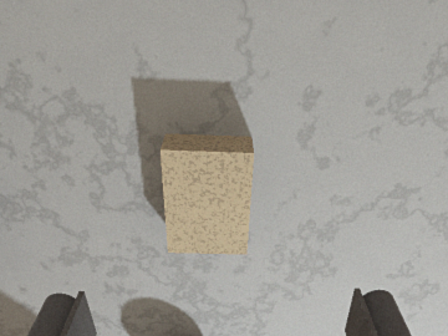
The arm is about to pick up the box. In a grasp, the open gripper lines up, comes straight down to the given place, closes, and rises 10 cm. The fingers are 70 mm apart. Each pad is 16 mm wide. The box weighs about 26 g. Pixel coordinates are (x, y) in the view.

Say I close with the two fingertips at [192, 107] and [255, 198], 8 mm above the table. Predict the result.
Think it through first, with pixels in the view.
Way in: a finger hits the box at [249, 217].
Answer: A finger hits the box on the way in.
